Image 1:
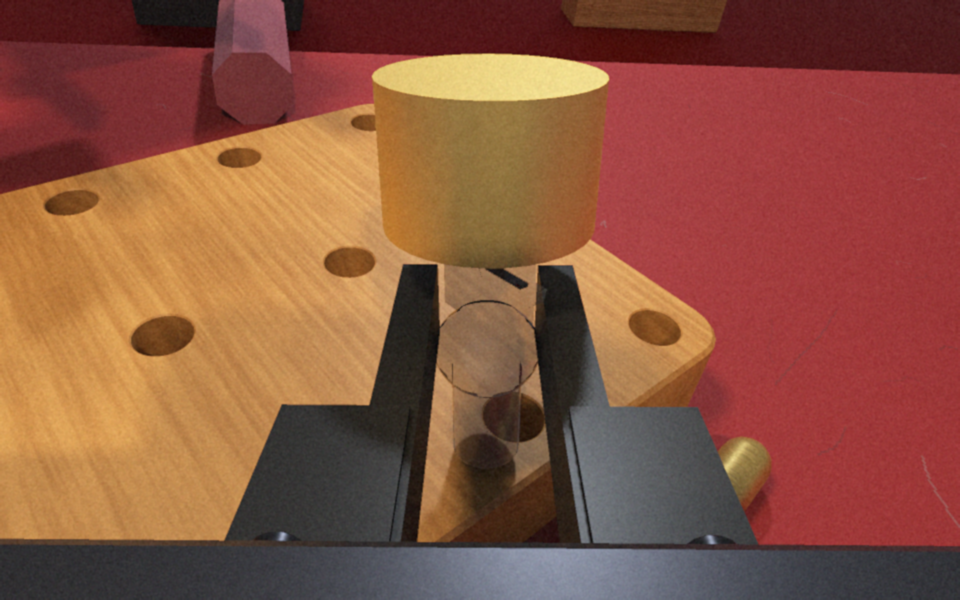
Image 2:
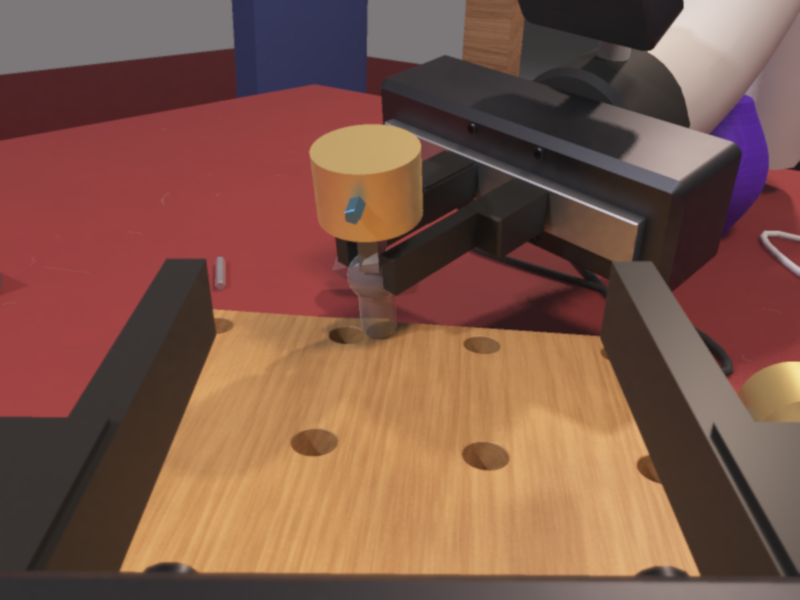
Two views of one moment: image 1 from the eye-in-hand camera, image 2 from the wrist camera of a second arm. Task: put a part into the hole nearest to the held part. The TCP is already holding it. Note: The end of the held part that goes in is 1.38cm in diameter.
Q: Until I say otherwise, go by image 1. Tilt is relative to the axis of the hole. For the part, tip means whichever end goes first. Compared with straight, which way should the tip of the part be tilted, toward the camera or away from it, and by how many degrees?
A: Away from the camera, 10.5°

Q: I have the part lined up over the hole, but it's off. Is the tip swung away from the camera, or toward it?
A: Toward the camera.

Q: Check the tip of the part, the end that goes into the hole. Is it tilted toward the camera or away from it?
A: Toward the camera

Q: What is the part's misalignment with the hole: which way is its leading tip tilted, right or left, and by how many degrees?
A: Right, 6.9 degrees

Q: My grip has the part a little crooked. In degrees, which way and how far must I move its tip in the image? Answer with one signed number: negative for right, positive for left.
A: 6.9°

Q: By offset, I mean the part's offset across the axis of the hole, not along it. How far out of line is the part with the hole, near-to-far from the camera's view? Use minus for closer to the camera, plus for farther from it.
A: -11.6 mm

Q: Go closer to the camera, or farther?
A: Farther.

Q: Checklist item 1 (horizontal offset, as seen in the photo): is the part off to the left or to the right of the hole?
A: Left

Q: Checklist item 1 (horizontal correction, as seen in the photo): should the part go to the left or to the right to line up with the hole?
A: Right
